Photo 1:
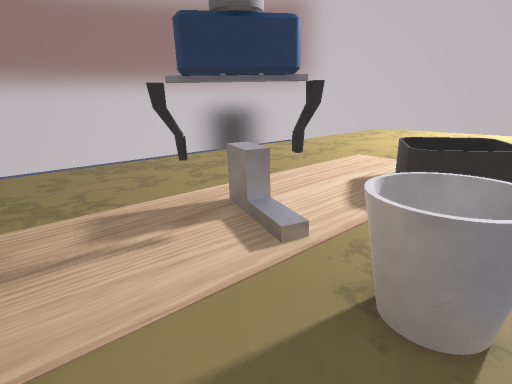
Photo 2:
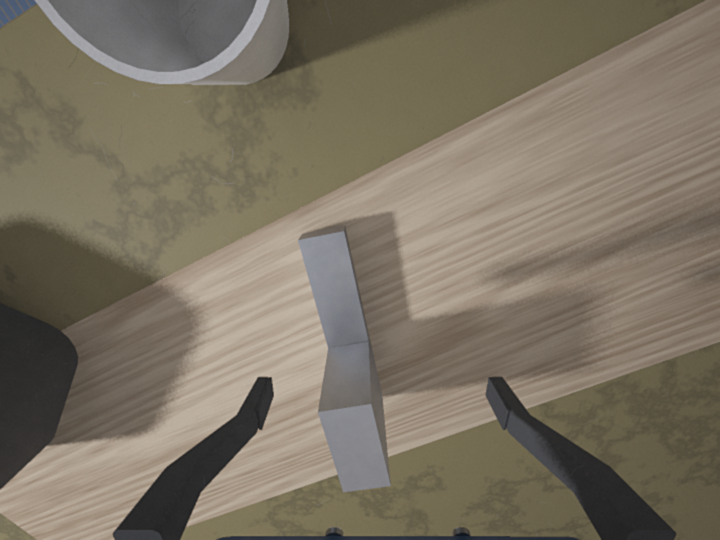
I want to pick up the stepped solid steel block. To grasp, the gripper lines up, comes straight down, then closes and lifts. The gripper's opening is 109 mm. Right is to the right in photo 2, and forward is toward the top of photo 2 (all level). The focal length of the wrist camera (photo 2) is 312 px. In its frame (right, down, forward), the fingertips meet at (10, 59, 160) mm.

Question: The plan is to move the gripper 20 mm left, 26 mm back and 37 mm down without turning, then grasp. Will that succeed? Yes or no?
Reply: Yes

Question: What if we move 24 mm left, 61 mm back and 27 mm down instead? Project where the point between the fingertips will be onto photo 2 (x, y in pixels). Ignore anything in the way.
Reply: (338, 430)

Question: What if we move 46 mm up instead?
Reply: (387, 474)

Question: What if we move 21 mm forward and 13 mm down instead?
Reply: (379, 337)

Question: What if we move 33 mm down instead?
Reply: (376, 348)

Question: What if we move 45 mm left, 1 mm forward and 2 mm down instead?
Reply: (292, 380)

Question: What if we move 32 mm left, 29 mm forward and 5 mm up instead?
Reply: (311, 343)

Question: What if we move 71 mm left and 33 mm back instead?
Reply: (248, 433)

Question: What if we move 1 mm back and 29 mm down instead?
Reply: (376, 353)
